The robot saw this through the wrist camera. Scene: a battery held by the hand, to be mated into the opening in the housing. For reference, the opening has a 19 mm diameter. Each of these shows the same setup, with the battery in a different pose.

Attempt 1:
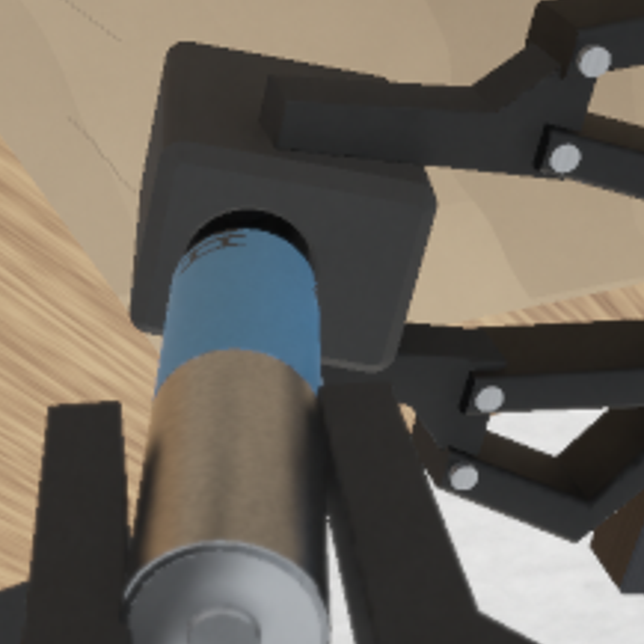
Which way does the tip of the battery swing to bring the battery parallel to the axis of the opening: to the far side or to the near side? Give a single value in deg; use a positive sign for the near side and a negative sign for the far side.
0
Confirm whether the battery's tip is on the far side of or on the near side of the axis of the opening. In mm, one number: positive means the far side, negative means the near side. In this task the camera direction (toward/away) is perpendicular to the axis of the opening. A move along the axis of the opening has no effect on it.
-10.7
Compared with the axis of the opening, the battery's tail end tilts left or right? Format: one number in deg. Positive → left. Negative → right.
3
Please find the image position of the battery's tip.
[243, 294]
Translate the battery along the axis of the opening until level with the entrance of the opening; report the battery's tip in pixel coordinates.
[237, 203]

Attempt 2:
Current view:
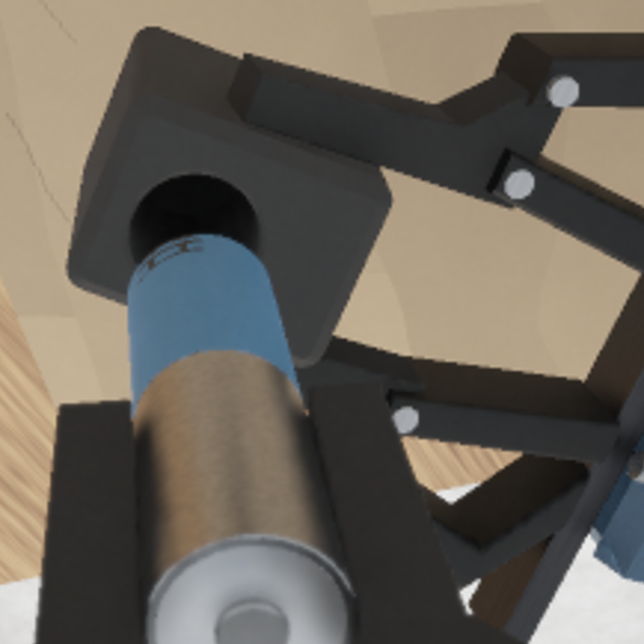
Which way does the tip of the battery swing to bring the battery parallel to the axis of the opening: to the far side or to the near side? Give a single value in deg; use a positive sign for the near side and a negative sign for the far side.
-4
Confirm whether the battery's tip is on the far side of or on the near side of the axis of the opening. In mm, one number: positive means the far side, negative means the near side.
-1.8
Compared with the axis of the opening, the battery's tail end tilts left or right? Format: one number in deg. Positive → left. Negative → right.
-2
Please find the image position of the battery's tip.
[199, 300]
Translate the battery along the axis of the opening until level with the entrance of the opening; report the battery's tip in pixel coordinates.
[195, 227]

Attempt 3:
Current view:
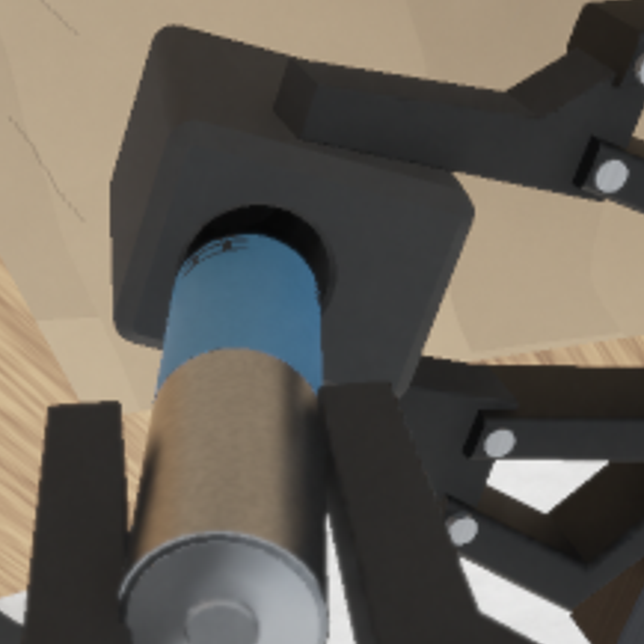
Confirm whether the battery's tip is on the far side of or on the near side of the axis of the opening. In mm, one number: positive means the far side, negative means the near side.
1.1
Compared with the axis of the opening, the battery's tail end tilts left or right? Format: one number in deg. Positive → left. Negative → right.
7
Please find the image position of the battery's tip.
[245, 300]
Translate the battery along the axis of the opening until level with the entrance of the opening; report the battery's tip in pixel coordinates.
[243, 288]

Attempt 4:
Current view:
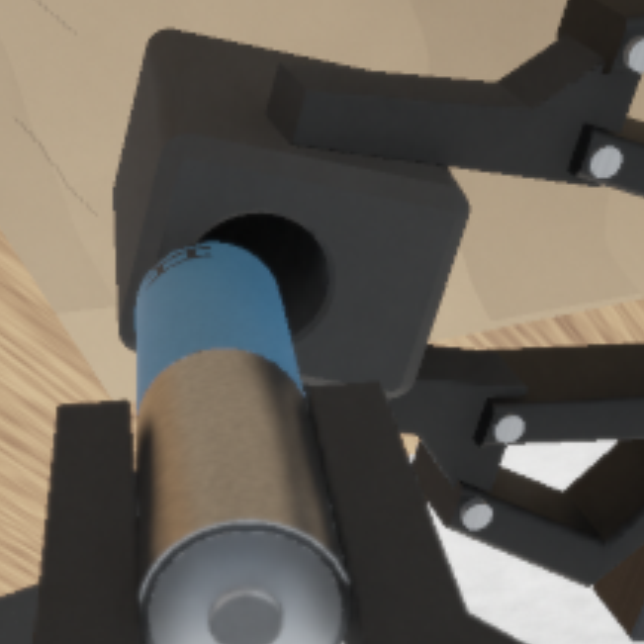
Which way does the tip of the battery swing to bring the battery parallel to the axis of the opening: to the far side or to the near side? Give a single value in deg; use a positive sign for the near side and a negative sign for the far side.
2
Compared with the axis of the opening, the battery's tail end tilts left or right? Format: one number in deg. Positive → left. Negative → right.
1
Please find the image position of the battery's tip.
[208, 308]
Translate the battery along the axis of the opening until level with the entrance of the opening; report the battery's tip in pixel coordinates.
[205, 291]
